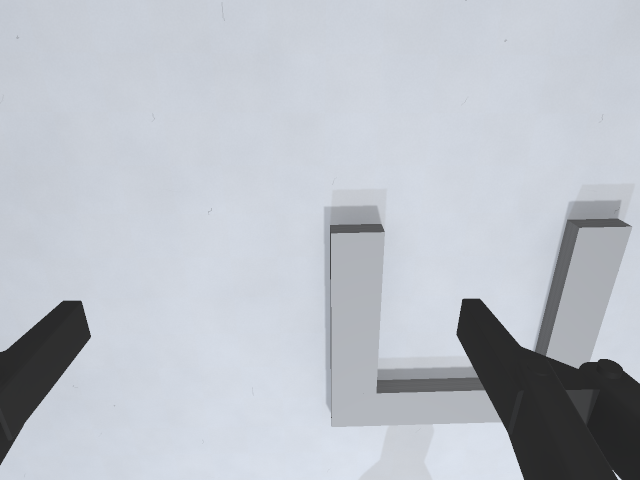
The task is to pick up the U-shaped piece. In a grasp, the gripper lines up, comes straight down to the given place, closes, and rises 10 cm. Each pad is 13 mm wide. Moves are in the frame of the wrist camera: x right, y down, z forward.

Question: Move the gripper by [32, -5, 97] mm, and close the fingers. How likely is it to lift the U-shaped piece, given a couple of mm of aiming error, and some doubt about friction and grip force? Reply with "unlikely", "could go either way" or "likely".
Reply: unlikely

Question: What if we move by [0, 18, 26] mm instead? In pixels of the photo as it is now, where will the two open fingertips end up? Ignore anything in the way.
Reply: [128, 357] and [434, 354]

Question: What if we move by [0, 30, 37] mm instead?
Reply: [142, 382] and [426, 379]
